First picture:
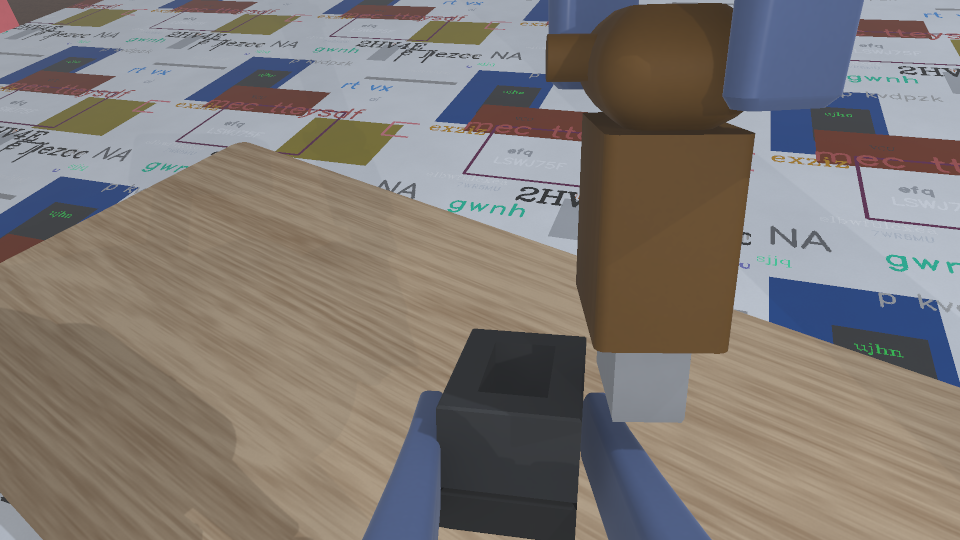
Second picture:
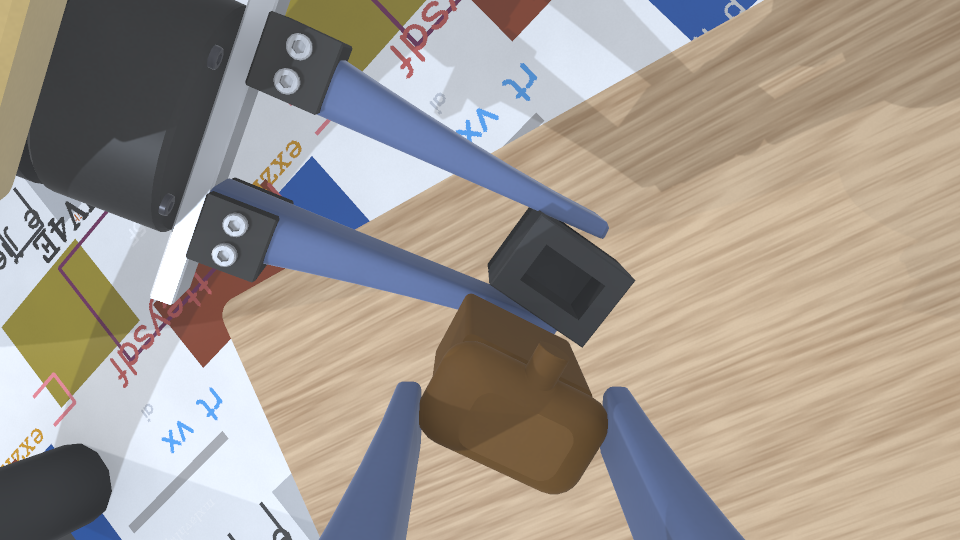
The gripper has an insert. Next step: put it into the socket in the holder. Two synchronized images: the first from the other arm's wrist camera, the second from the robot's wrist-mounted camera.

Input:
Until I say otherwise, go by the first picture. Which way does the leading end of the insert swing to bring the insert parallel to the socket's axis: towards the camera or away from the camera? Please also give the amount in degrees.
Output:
0°
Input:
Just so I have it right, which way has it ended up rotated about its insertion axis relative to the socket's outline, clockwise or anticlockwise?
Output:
Anticlockwise
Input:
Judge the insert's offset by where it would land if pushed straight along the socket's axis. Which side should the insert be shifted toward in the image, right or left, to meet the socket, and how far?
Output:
Left, 19.1 mm
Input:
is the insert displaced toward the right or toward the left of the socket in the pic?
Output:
toward the right
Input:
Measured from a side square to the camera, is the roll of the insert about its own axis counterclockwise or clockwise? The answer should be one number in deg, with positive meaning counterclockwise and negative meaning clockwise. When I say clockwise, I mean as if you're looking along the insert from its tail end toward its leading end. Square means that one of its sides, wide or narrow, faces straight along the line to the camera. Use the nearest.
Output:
12
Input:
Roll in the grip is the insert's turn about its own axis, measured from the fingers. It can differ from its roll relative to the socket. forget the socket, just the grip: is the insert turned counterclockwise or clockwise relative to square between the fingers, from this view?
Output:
clockwise
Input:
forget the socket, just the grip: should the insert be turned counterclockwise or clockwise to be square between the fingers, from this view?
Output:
counterclockwise
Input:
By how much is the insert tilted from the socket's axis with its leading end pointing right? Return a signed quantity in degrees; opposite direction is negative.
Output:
1
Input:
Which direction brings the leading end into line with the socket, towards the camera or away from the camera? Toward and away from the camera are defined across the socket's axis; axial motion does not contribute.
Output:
Away
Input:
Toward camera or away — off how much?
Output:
5.9 mm toward the camera.
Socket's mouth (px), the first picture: (519, 367)
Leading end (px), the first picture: (636, 392)
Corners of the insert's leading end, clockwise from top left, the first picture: (598, 367), (656, 367), (681, 422), (612, 421)
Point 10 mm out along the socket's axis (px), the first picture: (520, 313)
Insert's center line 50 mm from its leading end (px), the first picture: (661, 59)
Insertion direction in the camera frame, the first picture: [0.00, 0.94, 0.33]
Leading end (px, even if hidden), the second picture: (500, 330)
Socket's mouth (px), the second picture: (562, 282)
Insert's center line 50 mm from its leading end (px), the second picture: (513, 420)
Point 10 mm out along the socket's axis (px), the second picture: (568, 294)
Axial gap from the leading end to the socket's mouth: 0.2 mm
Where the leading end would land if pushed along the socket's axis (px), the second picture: (500, 330)
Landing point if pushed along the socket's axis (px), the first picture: (636, 394)
